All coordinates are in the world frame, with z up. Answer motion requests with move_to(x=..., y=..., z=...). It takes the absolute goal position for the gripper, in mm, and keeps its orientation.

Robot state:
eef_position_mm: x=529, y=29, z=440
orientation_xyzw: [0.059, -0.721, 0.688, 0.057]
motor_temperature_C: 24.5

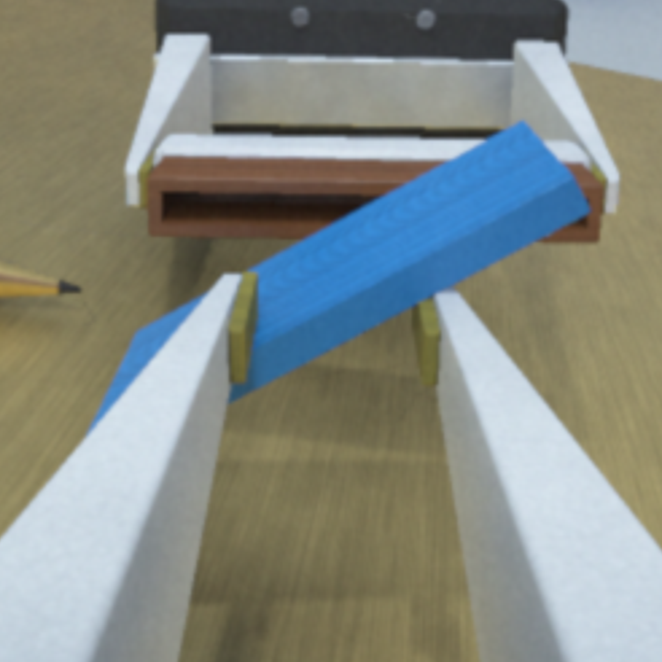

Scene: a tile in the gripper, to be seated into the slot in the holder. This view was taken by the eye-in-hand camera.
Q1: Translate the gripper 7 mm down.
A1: move_to(x=529, y=29, z=433)
